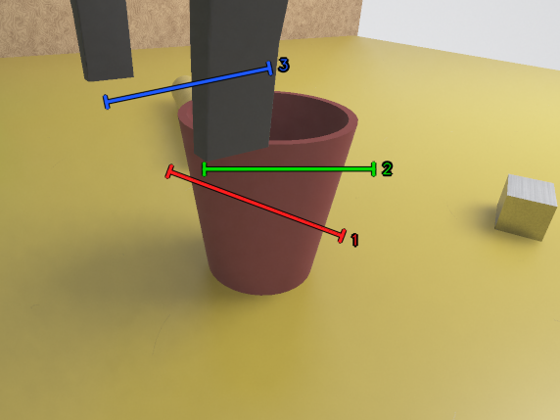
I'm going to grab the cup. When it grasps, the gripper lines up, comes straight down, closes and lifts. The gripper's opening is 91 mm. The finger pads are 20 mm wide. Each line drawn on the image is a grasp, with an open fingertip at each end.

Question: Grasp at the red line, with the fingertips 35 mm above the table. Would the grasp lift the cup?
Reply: Yes
